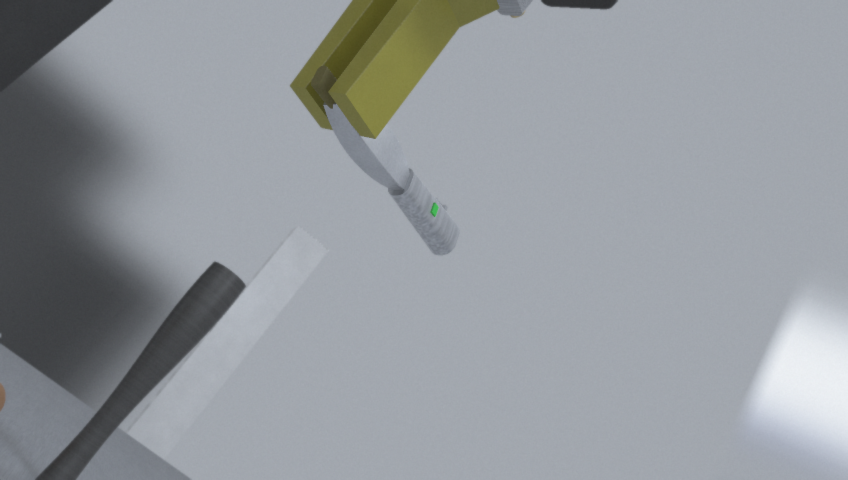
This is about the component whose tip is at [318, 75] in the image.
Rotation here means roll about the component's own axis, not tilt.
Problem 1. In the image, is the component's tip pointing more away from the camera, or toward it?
toward
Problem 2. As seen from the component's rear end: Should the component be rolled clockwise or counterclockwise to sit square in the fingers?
counterclockwise
